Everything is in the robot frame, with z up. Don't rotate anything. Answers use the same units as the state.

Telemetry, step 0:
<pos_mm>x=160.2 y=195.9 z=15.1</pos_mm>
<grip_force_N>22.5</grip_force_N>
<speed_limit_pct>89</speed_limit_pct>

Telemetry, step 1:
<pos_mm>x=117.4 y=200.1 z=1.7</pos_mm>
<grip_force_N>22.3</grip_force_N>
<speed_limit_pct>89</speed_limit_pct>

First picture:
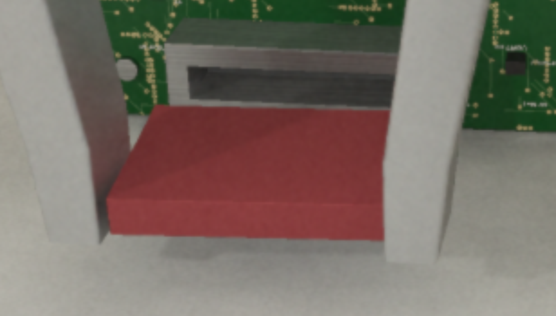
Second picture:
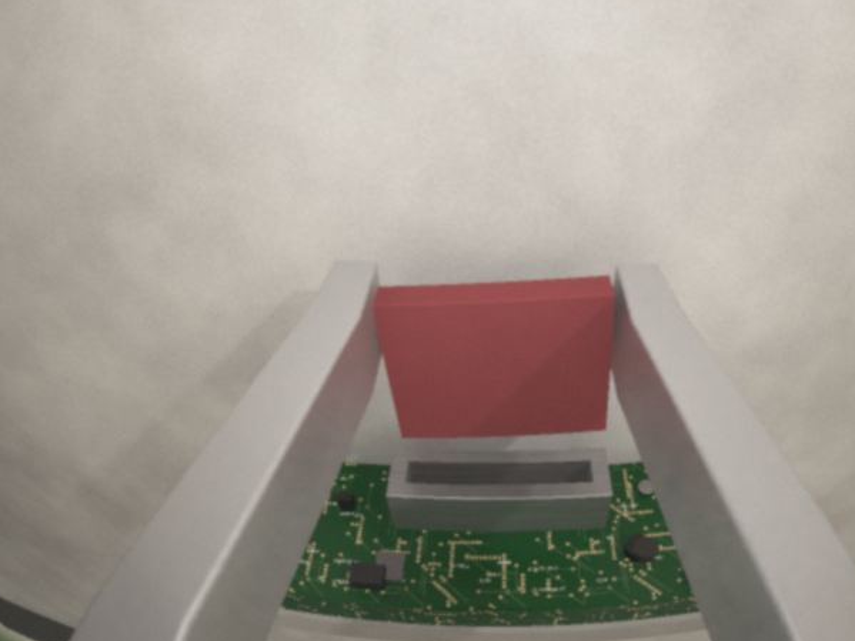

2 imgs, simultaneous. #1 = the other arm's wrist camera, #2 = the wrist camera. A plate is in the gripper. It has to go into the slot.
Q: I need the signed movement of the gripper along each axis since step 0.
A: x=-42.8 y=4.2 z=-13.4
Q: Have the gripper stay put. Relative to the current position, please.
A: x=0.0 y=0.0 z=0.0
